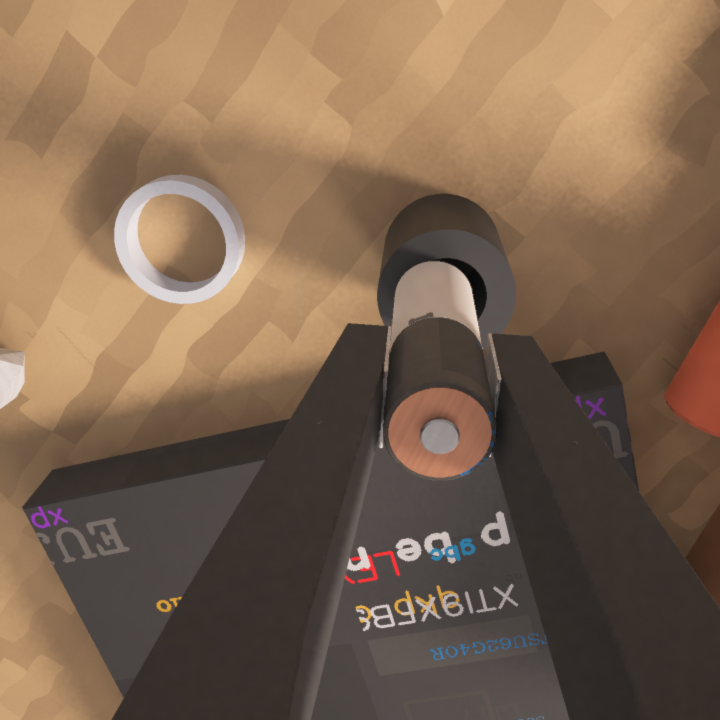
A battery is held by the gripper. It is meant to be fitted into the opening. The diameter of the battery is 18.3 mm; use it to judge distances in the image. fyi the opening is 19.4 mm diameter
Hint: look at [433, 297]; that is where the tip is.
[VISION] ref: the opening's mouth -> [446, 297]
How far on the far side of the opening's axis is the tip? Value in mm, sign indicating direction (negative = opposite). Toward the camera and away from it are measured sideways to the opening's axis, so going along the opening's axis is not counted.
-0.5

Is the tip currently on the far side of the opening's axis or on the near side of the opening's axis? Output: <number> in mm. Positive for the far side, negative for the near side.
-0.5
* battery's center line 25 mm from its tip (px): [435, 338]
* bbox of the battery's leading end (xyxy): [394, 260, 471, 333]
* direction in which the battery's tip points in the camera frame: [0.07, -0.41, 0.91]
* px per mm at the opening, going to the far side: 4.0
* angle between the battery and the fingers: 0.0 degrees
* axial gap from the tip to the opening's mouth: 1.2 mm
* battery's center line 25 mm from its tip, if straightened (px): [435, 338]
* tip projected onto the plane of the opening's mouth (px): [433, 296]
